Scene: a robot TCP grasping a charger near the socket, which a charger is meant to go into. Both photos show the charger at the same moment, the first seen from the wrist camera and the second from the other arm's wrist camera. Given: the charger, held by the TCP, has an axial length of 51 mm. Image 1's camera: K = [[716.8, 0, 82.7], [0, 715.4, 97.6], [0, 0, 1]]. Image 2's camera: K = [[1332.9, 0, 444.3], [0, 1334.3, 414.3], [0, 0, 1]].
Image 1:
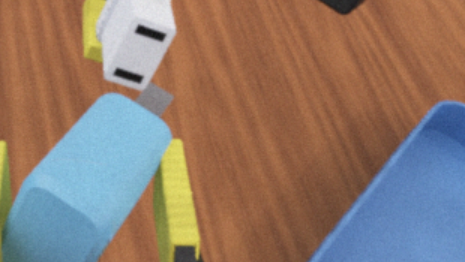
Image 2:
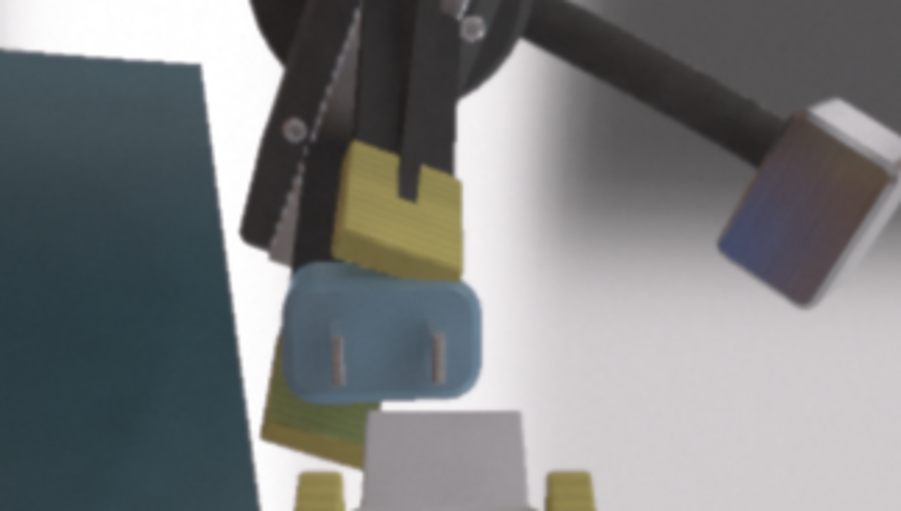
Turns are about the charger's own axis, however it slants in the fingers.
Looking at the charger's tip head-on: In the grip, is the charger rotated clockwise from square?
No

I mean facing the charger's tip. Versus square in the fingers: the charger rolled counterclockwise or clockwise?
Counterclockwise
